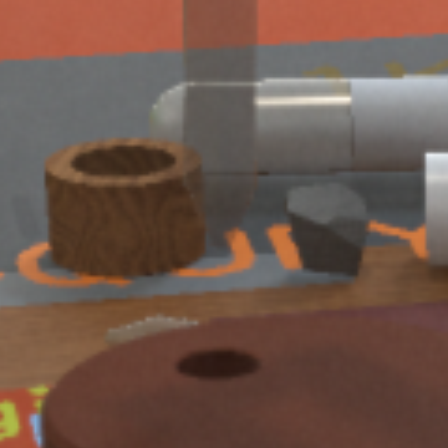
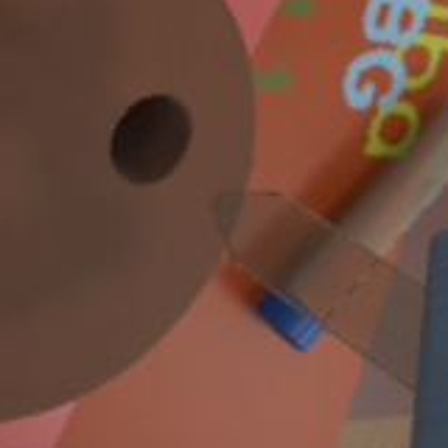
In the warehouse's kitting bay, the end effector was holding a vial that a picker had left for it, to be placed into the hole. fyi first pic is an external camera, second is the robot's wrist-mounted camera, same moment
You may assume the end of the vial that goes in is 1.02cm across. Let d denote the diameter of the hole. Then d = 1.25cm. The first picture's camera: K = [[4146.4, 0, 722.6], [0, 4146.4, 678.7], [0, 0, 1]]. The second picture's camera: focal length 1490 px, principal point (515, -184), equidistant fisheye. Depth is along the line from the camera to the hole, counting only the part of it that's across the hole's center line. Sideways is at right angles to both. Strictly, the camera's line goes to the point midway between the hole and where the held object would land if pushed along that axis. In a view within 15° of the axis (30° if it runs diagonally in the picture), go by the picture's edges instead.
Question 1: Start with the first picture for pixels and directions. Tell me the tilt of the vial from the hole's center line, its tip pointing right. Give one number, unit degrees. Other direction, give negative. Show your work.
Tip at (221, 245)
30 mm back along its center line: (219, 43)
If it were straight, that would be at (212, 43)
The difference has a component of 7.3 px right
At about 7.1 px/mm, that's 7.3 / 7.1 = 1.0 mm
Its tail end leans asin(1.0 / 30) = 2° that way, so its tip points left
Answer: -2

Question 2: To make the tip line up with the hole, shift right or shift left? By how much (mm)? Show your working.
Tip at (221, 245), hole at (218, 363)
Gap along the axis ≈ 18.8 mm
Pushed straight in, it lands at (227, 368)
Its miss has a component of 8.3 px right
Scale that way ≈ 6.86 px/mm
Offset = 8.3 / 6.86 = 1.2 mm
Answer: left, 1.2 mm

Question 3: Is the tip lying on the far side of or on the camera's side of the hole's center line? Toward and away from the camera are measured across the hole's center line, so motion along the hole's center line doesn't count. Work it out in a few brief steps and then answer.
The first picture: tip at (221, 245), hole at (218, 363)
The second picture: tip at (218, 199), hole at (152, 140)
Let g be the gap along the axis, d the offset away from the first picture's camera, and s the offset to the right in the first picture
s ≈ 1.2 mm
In the first picture it looks 16.9 mm out along the axis: 0.94 g + 0.34 d = 16.9
In the second picture it looks 10.7 mm out along the axis: 0.64 g + 0.74 d + 0.19 s = 10.7
Solving: g = 18.7 mm, d = -2.0 mm
Answer: camera's side
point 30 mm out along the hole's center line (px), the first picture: (209, 167)
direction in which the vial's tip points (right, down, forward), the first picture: [-0.04, 0.91, 0.40]
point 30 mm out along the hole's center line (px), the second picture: (291, 229)
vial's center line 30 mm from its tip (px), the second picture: (378, 311)
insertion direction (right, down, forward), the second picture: [-0.72, -0.19, 0.67]
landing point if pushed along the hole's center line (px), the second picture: (136, 145)
